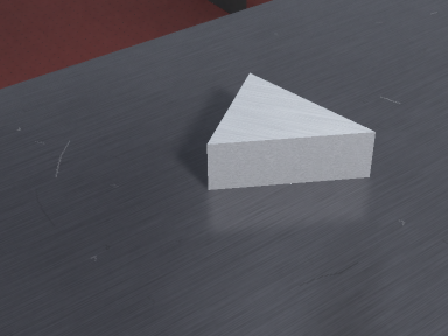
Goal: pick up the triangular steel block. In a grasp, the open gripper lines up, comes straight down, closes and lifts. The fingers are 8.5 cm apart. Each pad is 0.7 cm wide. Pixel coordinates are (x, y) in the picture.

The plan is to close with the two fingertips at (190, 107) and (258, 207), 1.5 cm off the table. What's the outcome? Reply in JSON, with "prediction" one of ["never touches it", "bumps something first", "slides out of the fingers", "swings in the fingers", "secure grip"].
{"prediction": "slides out of the fingers"}
